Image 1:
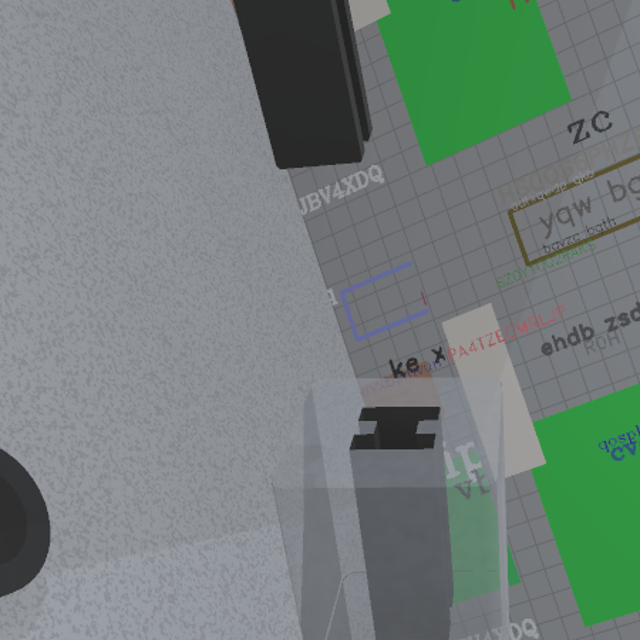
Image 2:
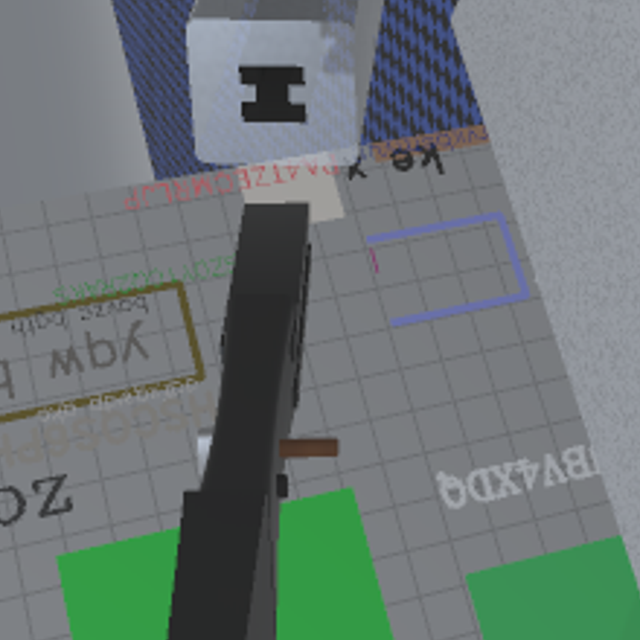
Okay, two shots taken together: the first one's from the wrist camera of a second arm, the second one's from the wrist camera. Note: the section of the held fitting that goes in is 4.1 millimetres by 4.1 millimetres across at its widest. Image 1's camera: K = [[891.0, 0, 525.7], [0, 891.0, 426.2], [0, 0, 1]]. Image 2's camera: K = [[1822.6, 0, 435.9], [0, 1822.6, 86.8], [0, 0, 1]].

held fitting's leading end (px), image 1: (327, 151)
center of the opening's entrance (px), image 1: (396, 427)
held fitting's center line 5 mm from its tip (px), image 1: (303, 44)
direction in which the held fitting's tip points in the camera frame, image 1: [0.08, 0.79, 0.61]
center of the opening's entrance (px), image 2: (272, 94)
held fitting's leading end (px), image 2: (278, 230)
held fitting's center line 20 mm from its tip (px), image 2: (255, 403)
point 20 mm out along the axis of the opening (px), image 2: (230, 253)
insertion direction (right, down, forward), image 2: [0.05, -0.49, 0.87]
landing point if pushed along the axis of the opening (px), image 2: (305, 112)
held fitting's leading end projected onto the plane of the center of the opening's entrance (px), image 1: (361, 414)

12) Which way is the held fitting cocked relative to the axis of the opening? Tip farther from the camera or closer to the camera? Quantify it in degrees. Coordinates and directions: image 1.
5 deg farther

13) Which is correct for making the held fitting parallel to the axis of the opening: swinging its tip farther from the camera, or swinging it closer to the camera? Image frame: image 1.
closer

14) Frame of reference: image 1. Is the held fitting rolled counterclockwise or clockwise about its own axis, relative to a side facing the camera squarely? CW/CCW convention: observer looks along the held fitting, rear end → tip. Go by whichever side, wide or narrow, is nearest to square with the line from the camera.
clockwise

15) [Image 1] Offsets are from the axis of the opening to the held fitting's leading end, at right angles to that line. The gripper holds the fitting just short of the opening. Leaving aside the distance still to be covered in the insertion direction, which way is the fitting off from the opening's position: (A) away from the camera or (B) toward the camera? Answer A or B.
A

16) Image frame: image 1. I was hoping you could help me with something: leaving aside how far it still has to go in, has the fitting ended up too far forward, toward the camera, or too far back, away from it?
back

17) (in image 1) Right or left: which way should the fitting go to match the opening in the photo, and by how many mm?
Right, 1.9 mm

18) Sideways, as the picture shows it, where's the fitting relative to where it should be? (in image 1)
Too far left

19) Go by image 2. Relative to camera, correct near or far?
Near

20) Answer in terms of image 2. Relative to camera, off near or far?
Far

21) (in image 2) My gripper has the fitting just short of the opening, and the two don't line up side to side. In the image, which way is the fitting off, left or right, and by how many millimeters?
Right, 2.5 mm

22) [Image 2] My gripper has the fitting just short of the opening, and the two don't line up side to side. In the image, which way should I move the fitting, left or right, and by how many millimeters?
Left, 2.5 mm
